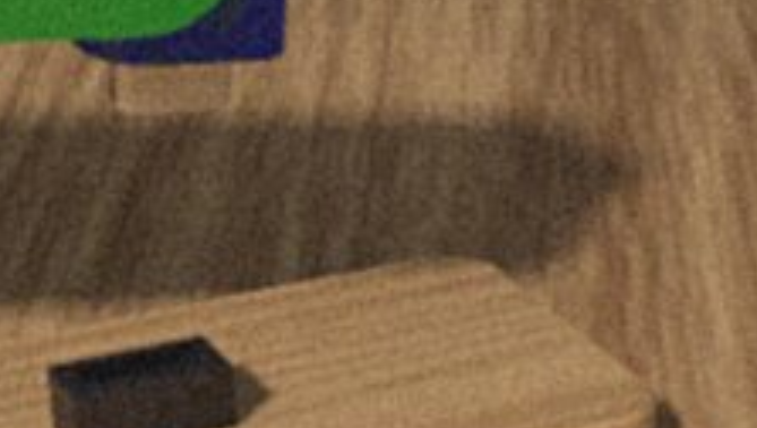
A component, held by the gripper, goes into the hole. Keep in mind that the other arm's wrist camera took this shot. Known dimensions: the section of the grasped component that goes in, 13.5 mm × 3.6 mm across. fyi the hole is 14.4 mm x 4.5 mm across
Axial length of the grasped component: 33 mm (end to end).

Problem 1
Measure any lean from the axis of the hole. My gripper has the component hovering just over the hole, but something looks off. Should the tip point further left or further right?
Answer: Further right.
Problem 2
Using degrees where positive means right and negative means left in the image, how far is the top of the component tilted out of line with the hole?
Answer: 6°
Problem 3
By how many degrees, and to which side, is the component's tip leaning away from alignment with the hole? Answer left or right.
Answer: 6 degrees, left
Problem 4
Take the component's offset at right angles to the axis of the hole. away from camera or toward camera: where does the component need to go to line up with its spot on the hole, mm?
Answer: toward camera, 2.9 mm
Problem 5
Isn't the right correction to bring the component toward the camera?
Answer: Yes
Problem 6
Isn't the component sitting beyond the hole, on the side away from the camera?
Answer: Yes
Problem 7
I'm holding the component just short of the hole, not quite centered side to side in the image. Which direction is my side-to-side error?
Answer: Rightward.
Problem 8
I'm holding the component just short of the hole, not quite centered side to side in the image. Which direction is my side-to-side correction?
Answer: Leftward.
